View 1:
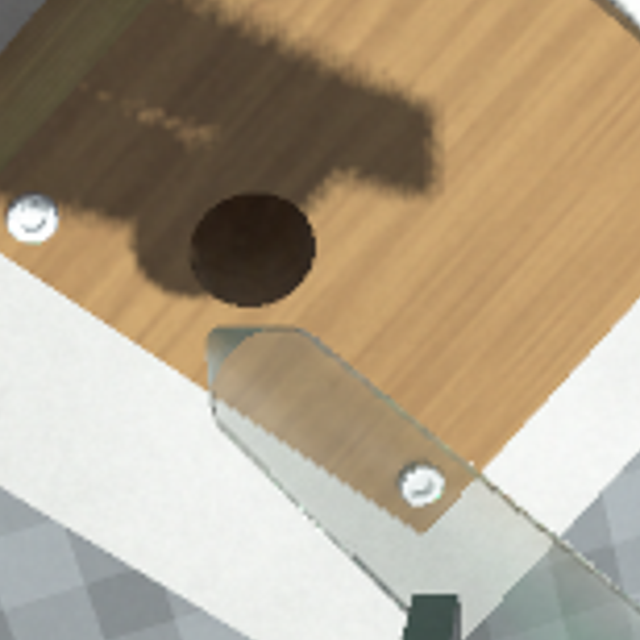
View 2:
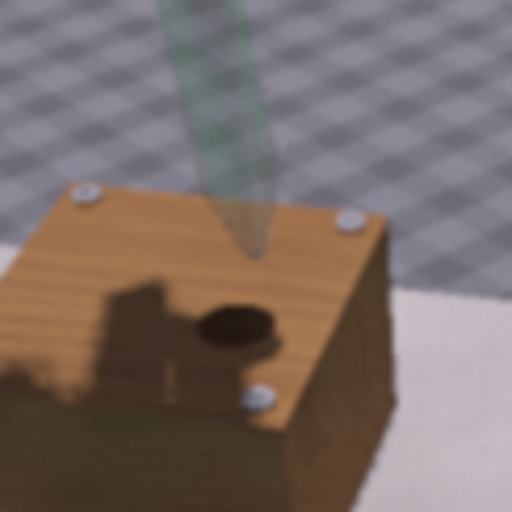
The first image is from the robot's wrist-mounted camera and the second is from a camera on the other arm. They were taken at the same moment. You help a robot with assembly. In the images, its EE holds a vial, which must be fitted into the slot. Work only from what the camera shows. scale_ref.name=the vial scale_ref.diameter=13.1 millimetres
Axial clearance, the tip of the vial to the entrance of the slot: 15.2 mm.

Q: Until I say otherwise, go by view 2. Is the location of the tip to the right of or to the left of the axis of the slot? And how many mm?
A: right, 4.8 mm
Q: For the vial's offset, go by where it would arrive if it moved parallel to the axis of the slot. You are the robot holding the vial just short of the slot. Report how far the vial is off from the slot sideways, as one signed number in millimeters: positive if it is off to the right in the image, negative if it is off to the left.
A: +4.8 mm
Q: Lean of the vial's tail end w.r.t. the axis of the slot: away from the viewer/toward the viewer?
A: away
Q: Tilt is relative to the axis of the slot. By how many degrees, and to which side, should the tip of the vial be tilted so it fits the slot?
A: 6° to the left
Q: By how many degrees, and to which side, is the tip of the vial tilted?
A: 6° to the right
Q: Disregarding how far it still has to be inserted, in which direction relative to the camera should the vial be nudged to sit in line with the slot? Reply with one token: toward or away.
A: away
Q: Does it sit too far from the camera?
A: No.
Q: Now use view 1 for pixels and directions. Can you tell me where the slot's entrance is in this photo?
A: (253, 250)
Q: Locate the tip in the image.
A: (219, 340)
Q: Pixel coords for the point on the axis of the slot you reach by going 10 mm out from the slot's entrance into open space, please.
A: (263, 287)
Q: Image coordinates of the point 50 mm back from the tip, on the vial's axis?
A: (477, 571)
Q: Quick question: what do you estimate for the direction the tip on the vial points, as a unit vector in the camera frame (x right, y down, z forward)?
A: [-0.59, -0.31, 0.75]
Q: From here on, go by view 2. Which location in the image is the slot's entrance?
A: (235, 325)
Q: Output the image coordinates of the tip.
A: (256, 255)
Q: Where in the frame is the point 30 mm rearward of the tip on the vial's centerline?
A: (213, 65)
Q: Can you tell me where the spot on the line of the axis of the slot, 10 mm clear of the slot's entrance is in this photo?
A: (229, 274)
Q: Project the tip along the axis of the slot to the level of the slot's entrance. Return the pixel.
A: (265, 334)
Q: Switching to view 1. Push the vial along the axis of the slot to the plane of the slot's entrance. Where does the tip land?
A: (206, 280)
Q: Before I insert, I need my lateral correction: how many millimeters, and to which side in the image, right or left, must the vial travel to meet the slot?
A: 5.7 mm, right
